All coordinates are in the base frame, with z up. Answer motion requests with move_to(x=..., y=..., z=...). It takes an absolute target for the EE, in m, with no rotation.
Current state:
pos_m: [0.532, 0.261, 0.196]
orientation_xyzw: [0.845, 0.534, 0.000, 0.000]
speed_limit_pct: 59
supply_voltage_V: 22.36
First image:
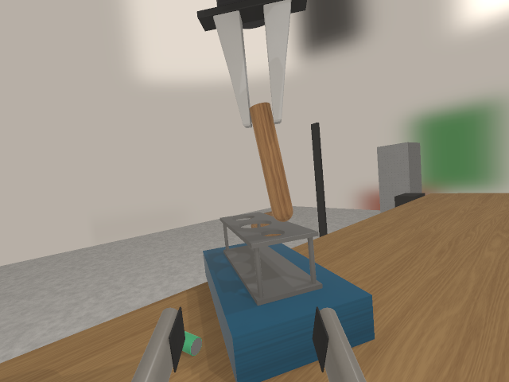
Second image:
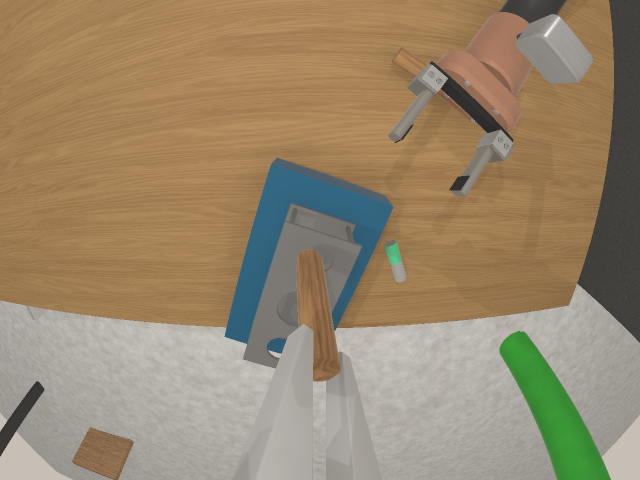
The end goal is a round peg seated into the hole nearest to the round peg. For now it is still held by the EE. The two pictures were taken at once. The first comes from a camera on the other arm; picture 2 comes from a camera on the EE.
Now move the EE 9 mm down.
move_to(x=0.532, y=0.261, z=0.187)
